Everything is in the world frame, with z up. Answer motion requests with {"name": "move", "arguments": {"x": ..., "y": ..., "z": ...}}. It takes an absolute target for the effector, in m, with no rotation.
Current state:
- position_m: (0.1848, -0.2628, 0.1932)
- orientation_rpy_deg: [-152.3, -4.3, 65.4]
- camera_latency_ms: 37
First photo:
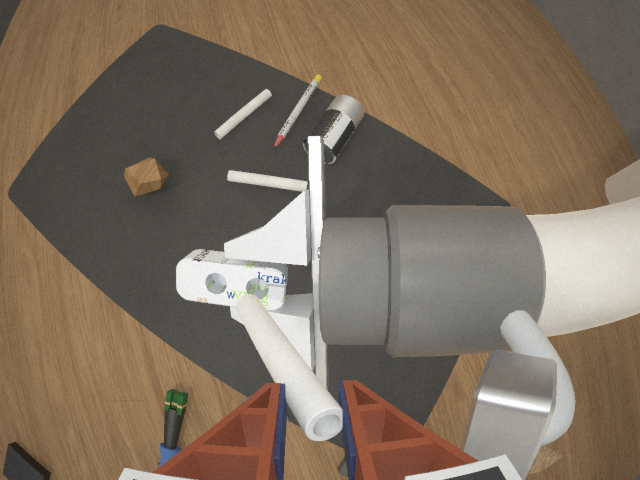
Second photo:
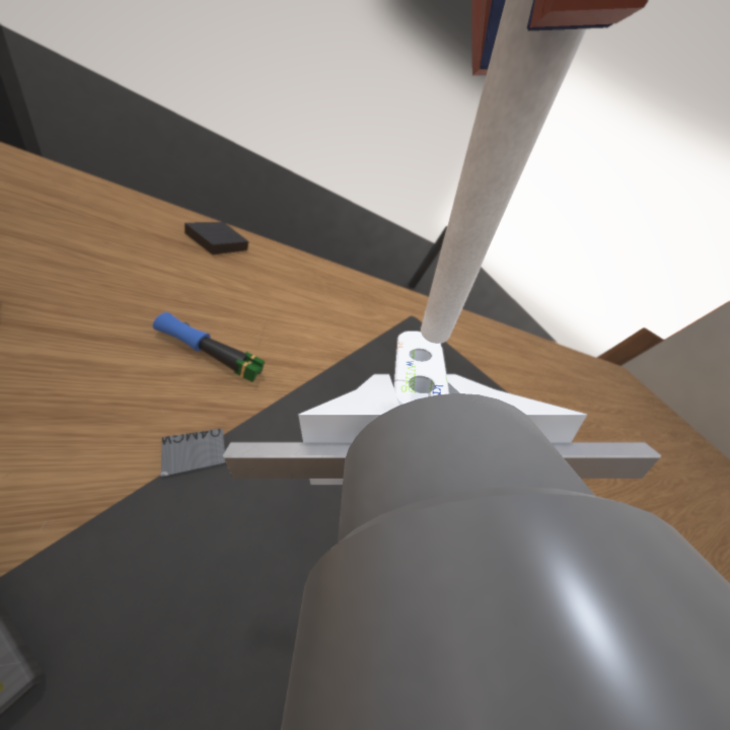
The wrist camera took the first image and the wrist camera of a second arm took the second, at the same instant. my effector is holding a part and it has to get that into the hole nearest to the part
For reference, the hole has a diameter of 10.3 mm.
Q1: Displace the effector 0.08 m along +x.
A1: {"name": "move", "arguments": {"x": 0.2648, "y": -0.2628, "z": 0.1932}}
